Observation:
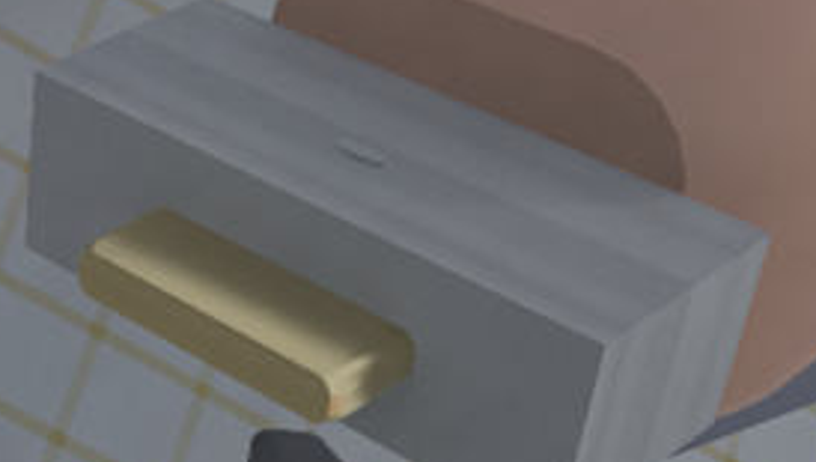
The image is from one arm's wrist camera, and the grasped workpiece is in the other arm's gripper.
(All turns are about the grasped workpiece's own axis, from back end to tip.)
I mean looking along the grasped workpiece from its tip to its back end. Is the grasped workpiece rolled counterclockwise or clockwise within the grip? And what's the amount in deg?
Clockwise, 21.6°
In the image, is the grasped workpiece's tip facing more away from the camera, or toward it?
Toward
